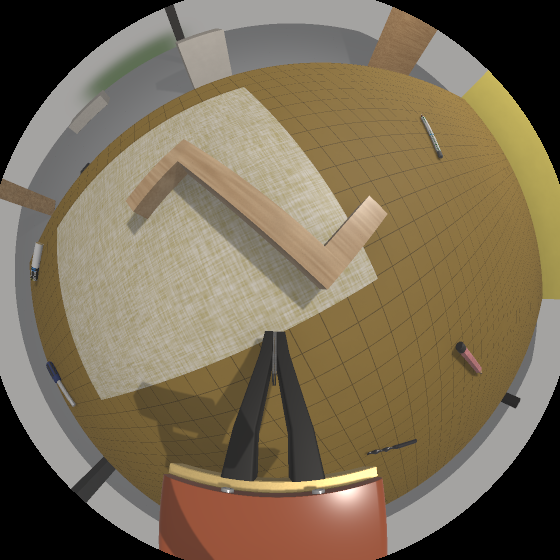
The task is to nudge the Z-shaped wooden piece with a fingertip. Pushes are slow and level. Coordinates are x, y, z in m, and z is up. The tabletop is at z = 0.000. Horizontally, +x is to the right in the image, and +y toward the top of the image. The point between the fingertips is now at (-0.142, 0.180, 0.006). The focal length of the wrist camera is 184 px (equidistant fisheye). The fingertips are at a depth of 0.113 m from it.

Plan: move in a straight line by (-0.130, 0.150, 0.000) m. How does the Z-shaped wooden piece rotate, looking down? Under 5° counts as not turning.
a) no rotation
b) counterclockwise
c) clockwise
c

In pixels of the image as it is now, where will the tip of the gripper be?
(140, 163)

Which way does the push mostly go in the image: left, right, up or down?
up

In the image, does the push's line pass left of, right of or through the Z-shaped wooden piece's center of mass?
Left of it
